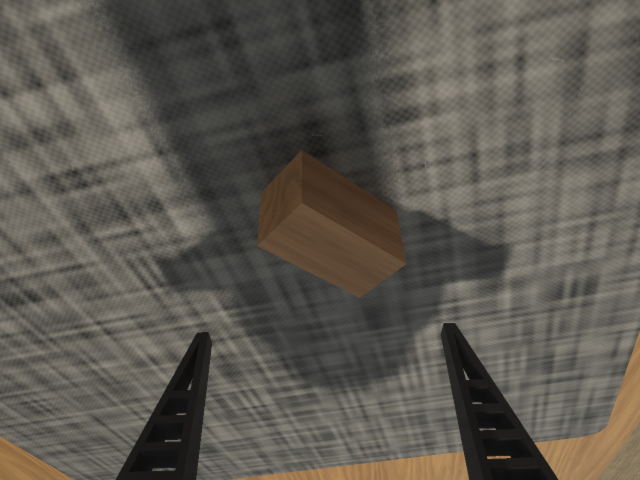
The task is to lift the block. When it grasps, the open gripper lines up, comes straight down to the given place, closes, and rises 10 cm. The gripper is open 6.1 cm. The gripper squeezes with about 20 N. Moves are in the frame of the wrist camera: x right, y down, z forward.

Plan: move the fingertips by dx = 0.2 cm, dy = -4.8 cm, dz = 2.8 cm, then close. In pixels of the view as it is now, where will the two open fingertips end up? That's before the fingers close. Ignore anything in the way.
[235, 169] and [428, 162]

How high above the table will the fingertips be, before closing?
1.2 cm

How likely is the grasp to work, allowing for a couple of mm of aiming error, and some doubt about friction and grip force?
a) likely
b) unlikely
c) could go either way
b

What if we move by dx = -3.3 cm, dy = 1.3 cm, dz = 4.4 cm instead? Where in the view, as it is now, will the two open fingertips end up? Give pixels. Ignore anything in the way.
[141, 351] and [316, 345]

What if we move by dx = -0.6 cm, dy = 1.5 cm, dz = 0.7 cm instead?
[193, 387] and [414, 379]
